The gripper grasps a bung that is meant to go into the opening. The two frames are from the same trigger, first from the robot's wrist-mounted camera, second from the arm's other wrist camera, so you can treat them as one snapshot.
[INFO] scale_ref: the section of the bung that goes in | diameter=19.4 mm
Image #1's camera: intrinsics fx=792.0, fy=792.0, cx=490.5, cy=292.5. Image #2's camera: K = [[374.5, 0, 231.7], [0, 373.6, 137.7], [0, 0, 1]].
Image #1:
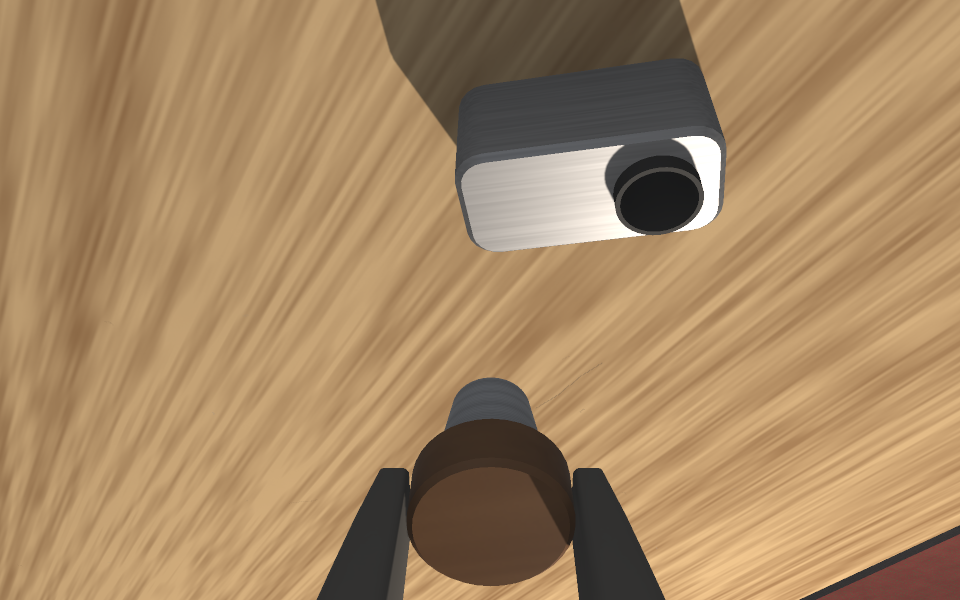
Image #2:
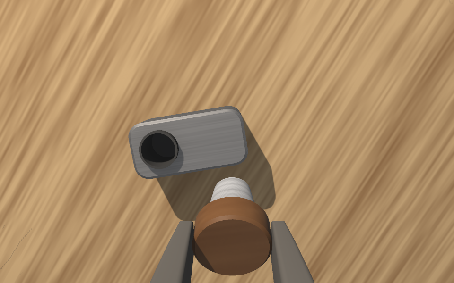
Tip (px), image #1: (491, 410)
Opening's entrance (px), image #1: (659, 202)
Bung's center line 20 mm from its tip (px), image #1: (491, 478)
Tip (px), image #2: (232, 192)
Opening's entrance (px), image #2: (158, 150)
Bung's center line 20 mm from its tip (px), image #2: (232, 224)
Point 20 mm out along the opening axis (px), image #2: (151, 156)
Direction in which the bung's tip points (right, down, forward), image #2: [0.00, -0.46, 0.89]
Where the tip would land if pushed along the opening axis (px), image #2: (231, 159)
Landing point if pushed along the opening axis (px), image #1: (492, 184)
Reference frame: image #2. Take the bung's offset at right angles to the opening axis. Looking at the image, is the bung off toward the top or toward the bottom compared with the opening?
It's off toward the bottom of the image.
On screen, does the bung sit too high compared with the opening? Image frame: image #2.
No
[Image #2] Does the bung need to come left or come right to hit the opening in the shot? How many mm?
Left, 43.5 mm
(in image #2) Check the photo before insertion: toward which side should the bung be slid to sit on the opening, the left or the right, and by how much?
The left, 43.5 mm
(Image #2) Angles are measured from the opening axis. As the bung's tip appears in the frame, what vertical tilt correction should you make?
Tip tilted down
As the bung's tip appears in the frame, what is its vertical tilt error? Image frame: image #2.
Tip tilted up
